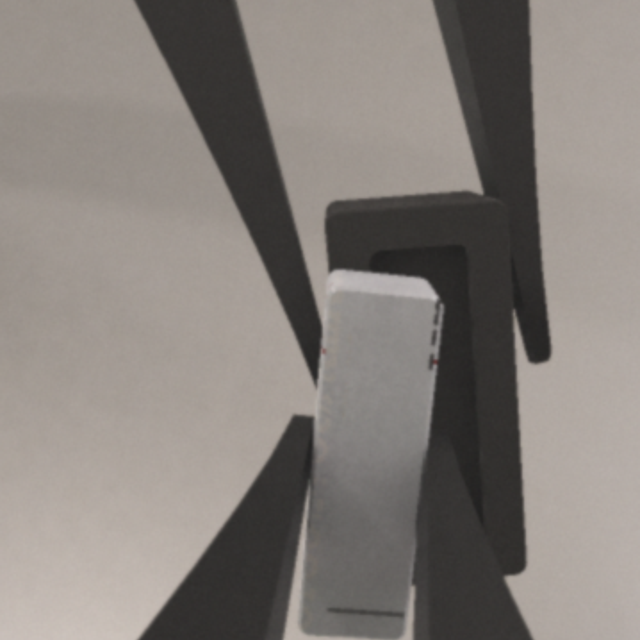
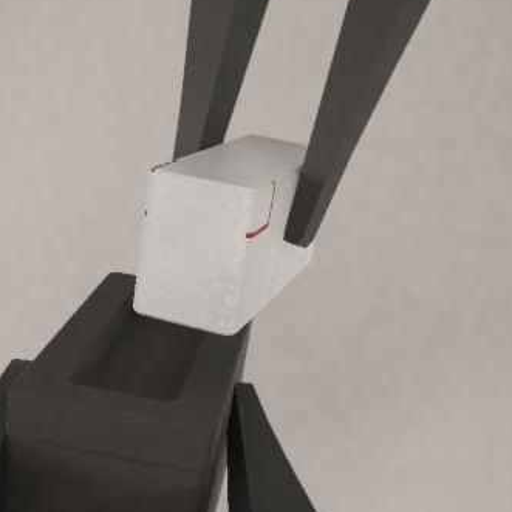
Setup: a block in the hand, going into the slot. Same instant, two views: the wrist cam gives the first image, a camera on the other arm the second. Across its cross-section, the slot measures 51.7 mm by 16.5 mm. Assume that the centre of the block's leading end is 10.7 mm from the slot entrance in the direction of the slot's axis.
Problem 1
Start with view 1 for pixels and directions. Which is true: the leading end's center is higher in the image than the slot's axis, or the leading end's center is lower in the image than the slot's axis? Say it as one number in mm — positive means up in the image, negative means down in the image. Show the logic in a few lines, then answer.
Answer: Leading end at (364, 434), slot at (430, 402)
Gap along the axis ≈ 10.7 mm
Pushed straight in, it lands at (362, 419)
Its miss has a component of 14.7 px down in the image
Scale that way ≈ 5.81 px/mm
Offset = 14.7 / 5.81 = 2.5 mm
So: -2.5
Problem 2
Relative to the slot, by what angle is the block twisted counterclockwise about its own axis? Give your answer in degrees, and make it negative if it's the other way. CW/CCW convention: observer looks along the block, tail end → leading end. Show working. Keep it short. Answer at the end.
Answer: Across its leading end, its midline runs from (317, 430) to (410, 438)
Matched to the slot, that would run from (317, 439) to (410, 430)
So it's rolled about 11° clockwise
So: -11
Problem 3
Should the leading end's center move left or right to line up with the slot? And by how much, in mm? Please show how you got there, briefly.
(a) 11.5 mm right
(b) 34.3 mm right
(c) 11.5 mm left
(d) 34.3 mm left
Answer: Leading end at (364, 434), slot at (430, 402)
Gap along the axis ≈ 10.7 mm
Pushed straight in, it lands at (362, 419)
Its miss has a component of 68.4 px left
Scale that way ≈ 5.95 px/mm
Offset = 68.4 / 5.95 = 11.5 mm
So: a
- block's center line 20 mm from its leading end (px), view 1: (368, 470)
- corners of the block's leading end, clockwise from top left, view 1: (331, 271), (428, 281), (394, 585), (303, 579)
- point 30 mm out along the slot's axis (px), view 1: (448, 449)
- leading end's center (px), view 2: (232, 284)
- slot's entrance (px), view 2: (152, 335)
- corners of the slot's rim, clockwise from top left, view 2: (135, 284), (219, 300), (175, 403), (64, 381)
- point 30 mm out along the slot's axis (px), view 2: (177, 156)
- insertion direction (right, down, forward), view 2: [-0.14, 0.91, 0.40]
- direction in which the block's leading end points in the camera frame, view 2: [-0.14, 0.91, 0.39]
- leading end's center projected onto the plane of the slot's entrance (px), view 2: (222, 344)
